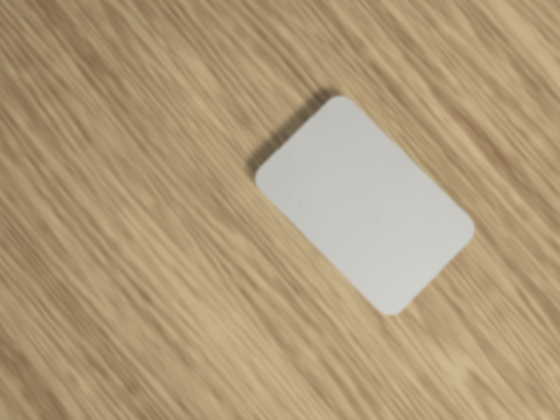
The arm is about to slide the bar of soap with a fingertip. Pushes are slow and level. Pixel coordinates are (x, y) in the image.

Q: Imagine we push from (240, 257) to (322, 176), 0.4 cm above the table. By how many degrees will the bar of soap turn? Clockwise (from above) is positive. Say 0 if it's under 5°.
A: 28
